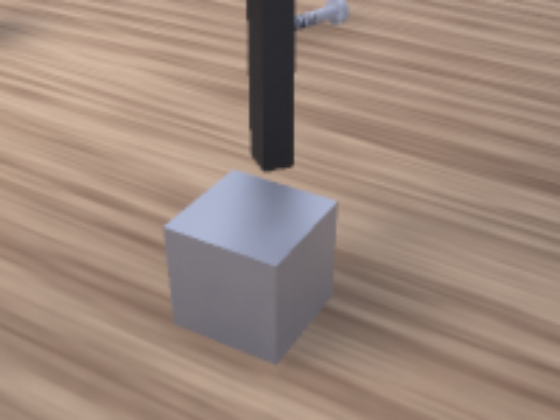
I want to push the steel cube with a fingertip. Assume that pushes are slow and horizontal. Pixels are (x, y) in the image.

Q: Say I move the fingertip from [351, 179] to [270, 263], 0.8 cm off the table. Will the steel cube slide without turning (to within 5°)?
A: Yes
